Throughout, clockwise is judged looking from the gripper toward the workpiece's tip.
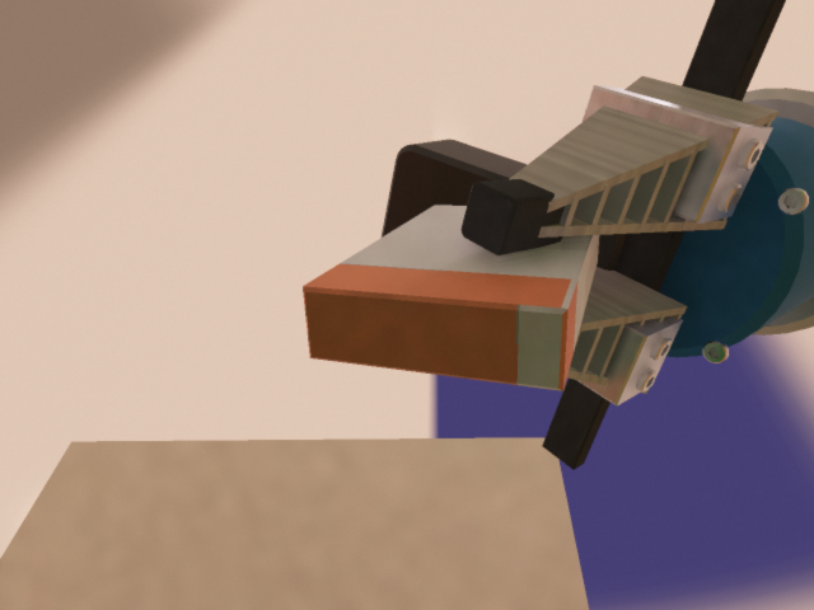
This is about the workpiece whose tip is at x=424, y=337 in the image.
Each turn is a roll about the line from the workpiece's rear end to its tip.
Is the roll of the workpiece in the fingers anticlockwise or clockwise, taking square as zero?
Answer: Clockwise
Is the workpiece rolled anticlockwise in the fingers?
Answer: No
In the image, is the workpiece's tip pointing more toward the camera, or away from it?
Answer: Toward
